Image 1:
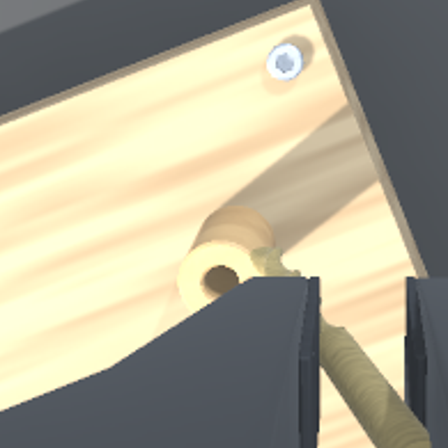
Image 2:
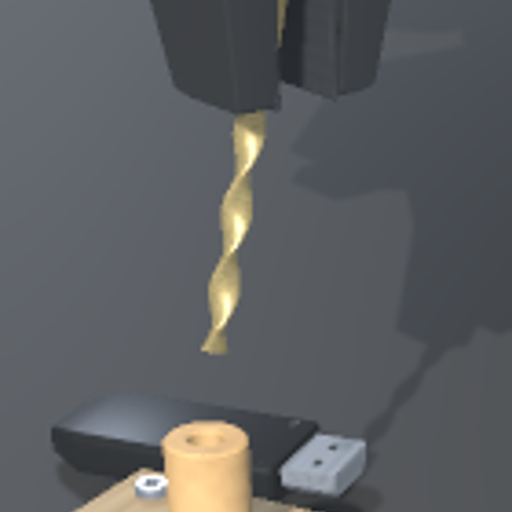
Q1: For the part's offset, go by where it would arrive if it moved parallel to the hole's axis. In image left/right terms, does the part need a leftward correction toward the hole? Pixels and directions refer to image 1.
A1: Yes
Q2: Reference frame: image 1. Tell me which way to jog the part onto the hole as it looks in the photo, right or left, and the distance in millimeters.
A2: Left, 4 millimeters
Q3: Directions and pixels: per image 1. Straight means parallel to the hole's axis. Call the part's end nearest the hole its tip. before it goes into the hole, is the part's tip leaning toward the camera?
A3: no
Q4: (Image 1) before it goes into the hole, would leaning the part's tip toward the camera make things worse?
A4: no
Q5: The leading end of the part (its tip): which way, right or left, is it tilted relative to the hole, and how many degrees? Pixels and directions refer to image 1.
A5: Left, 14°
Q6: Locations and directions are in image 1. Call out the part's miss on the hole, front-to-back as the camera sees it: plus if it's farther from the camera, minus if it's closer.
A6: -7 mm
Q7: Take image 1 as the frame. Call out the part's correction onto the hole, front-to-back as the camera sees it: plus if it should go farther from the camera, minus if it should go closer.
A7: +7 mm
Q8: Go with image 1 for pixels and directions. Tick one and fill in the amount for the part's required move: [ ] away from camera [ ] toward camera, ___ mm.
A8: Away from camera, 7 mm
